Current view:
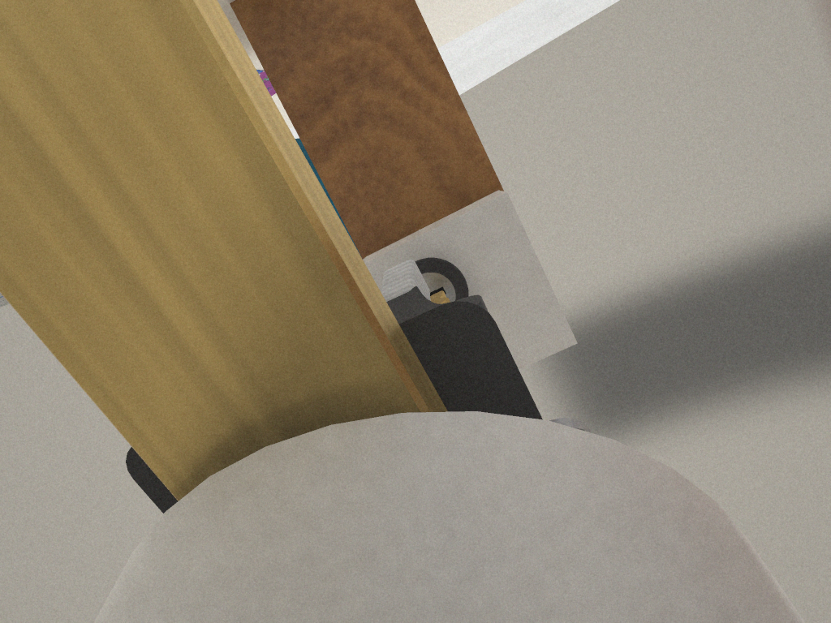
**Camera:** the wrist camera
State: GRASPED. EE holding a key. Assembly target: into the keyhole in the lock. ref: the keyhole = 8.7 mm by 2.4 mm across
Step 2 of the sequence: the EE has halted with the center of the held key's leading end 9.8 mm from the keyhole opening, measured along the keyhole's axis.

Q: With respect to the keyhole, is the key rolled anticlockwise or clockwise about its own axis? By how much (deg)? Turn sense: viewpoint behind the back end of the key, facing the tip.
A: Clockwise, 1°
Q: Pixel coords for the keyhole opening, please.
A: (431, 296)
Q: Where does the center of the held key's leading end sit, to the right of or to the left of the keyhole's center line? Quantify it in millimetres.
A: Right, 2.6 mm
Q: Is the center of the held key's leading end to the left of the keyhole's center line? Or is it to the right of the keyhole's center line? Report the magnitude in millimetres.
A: Right, 2.6 mm
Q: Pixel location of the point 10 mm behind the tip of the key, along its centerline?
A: (437, 301)
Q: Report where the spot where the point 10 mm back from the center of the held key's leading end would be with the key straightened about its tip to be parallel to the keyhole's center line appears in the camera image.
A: (437, 303)
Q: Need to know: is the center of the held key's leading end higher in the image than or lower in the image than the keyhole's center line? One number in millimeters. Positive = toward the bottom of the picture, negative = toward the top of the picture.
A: -2.2
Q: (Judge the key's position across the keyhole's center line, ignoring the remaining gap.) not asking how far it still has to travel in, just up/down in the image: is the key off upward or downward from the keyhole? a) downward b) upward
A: b
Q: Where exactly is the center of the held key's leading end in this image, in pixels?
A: (439, 295)
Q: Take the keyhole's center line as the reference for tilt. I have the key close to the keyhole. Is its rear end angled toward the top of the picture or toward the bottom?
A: Top
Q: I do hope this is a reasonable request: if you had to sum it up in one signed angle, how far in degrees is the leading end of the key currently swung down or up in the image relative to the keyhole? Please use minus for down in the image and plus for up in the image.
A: -2°
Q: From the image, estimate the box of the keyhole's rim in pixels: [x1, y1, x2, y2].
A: [416, 286, 446, 306]
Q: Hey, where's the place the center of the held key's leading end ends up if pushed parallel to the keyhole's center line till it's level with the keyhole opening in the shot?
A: (440, 289)
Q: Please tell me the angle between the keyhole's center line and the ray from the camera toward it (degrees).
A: 11°
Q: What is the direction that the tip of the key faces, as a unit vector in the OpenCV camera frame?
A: [0.09, -0.18, 0.98]
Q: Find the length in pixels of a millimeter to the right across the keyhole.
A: 3.4
